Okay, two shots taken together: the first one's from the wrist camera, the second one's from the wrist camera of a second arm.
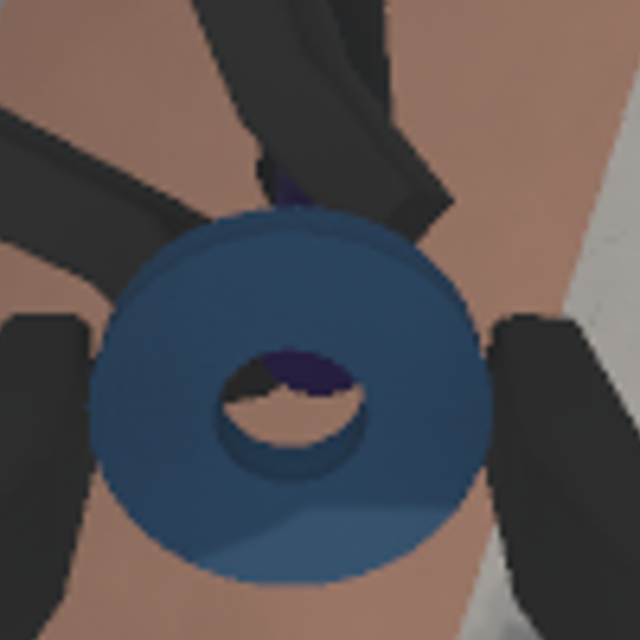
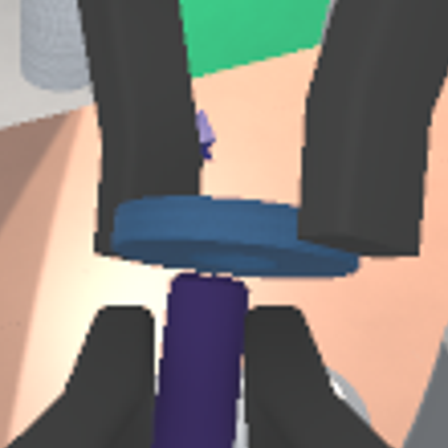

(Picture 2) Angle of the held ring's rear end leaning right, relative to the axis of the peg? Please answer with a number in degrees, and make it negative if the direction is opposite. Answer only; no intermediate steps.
-1
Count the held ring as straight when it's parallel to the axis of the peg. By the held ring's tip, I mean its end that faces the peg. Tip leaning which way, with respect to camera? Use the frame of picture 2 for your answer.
Toward the camera.
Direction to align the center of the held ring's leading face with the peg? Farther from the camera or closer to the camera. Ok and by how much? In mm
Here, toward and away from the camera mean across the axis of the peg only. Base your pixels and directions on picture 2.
0.5 mm farther
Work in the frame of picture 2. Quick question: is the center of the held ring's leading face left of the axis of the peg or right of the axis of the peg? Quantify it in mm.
3.2 mm right
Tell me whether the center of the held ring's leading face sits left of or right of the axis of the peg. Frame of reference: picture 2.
right
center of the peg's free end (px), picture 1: (319, 348)
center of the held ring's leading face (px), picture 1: (290, 382)
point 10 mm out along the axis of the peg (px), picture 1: (316, 410)
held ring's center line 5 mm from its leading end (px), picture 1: (290, 414)
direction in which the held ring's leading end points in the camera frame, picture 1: [-0.01, -0.28, 0.96]
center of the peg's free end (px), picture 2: (210, 277)
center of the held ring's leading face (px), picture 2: (234, 261)
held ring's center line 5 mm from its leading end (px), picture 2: (236, 226)
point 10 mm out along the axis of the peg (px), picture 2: (217, 208)
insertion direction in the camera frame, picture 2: [-0.11, 0.95, -0.30]
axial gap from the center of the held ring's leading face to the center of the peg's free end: 2.6 mm
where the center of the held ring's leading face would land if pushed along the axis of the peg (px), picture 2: (232, 279)
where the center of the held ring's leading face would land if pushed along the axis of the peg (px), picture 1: (292, 366)
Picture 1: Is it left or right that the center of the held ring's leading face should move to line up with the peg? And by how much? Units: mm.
2.4 mm right
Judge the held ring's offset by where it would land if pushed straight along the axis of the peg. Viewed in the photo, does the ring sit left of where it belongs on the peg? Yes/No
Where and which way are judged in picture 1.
Yes
